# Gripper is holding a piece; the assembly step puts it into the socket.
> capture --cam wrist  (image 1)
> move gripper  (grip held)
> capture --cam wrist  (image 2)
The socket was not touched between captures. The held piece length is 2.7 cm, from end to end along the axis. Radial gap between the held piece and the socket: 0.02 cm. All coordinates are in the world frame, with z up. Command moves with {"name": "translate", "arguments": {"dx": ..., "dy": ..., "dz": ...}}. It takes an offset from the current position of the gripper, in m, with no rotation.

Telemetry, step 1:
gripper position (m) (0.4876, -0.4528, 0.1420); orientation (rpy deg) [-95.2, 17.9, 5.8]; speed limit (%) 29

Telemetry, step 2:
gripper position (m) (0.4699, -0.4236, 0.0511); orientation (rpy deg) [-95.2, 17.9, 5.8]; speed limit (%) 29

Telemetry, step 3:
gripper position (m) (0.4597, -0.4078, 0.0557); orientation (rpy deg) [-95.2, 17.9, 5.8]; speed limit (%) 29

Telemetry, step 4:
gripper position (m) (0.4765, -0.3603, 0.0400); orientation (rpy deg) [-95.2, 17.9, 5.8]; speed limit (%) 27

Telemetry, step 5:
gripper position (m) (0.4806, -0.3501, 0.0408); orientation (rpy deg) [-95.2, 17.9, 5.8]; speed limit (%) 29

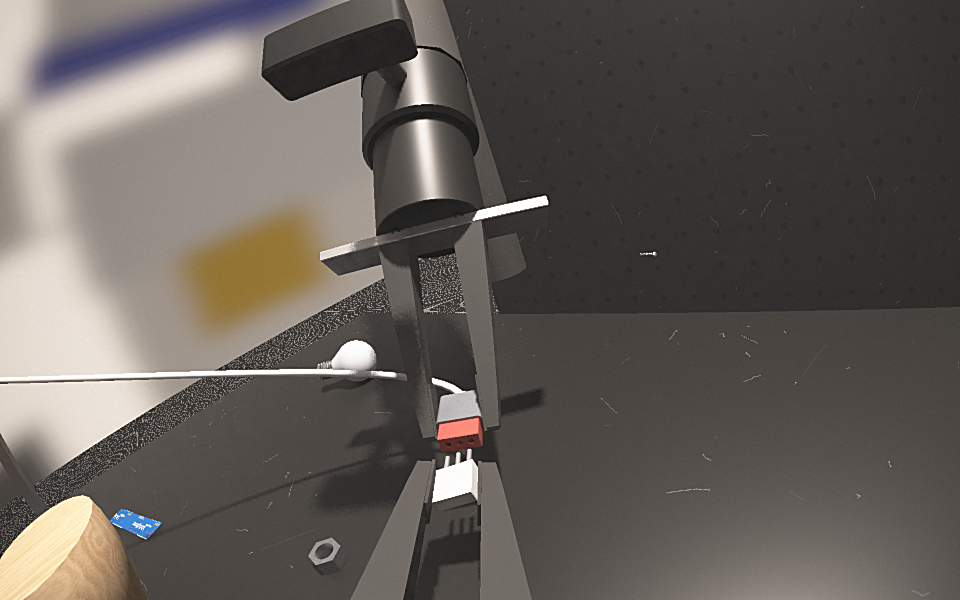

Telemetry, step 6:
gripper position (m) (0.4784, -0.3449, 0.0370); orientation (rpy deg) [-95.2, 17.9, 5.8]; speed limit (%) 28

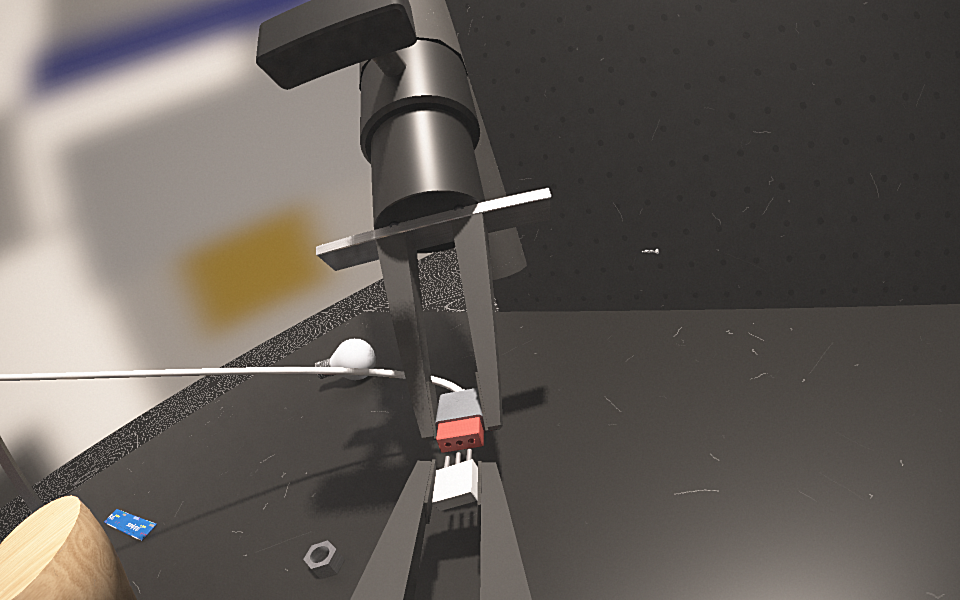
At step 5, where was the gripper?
(0.4806, -0.3501, 0.0408)
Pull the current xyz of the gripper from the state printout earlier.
(0.4784, -0.3449, 0.0370)
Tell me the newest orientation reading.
[-95.2, 17.9, 5.8]
